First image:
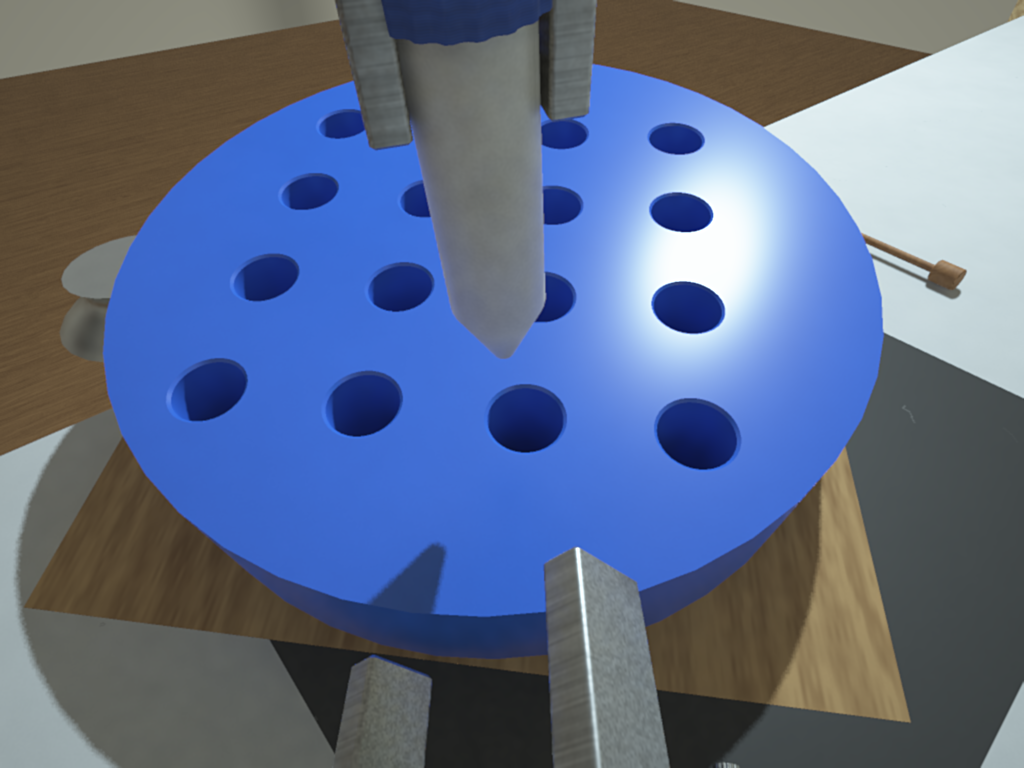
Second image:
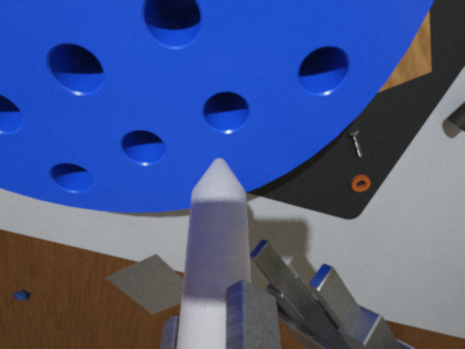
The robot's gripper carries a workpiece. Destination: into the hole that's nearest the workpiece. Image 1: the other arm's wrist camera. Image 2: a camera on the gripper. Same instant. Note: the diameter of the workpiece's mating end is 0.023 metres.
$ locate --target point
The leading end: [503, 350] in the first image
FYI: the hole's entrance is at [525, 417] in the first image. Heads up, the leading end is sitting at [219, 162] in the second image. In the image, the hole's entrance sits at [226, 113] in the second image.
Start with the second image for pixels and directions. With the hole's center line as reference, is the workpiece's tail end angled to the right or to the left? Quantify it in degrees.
Left, 2°
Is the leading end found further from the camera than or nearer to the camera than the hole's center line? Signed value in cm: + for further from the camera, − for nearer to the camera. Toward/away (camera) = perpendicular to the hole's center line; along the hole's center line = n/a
0.4
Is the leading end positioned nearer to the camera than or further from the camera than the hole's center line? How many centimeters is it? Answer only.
Further, 0.4 cm
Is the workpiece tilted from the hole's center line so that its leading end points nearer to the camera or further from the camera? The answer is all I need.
Nearer
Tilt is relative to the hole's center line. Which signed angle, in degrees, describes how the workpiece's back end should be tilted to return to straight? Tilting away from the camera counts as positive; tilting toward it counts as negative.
-2°
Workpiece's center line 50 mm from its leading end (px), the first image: [485, 196]
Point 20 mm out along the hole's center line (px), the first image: [525, 380]
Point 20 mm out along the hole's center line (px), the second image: [227, 136]
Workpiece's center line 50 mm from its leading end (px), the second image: [217, 258]
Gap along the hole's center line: 3.5 cm
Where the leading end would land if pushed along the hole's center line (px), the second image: [218, 119]
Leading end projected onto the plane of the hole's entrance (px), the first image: [507, 420]
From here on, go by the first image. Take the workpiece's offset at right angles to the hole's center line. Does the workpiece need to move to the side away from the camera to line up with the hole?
Yes
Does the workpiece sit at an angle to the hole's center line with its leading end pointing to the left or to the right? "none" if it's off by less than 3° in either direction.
none
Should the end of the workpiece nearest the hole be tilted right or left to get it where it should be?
left
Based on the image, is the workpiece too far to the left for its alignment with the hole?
Yes
